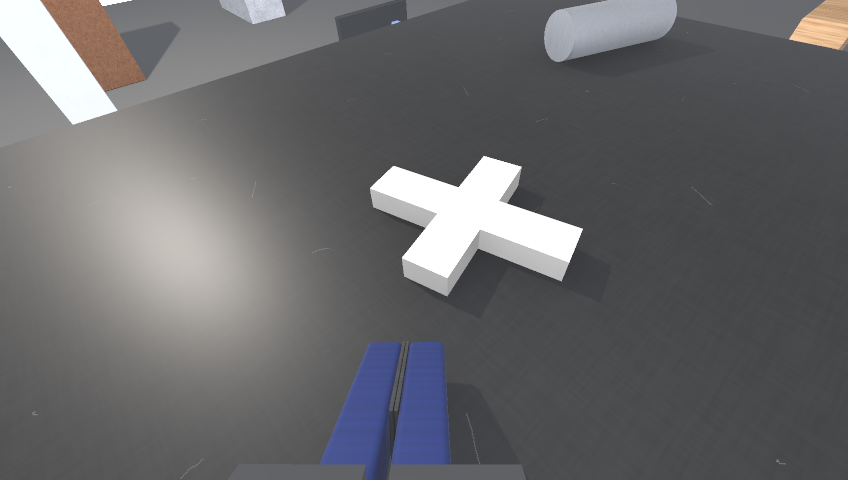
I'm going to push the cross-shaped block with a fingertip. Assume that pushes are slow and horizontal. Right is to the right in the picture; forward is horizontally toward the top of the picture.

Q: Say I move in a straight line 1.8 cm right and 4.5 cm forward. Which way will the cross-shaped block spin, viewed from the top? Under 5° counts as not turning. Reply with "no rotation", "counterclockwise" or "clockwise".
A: no rotation

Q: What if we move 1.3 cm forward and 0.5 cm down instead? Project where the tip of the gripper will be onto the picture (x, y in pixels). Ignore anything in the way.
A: (409, 328)

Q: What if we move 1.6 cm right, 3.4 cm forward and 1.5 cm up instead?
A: (451, 246)
